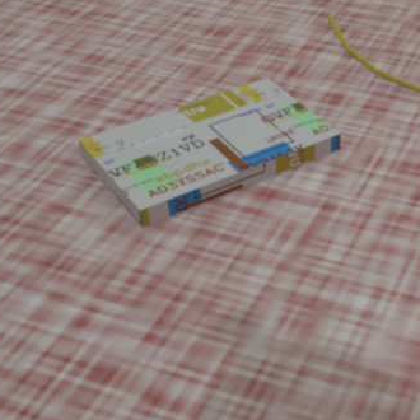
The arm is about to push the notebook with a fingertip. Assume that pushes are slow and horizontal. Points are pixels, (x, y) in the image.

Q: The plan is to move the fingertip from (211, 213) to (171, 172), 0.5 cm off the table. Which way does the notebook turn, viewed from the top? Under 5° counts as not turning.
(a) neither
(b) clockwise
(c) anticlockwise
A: b
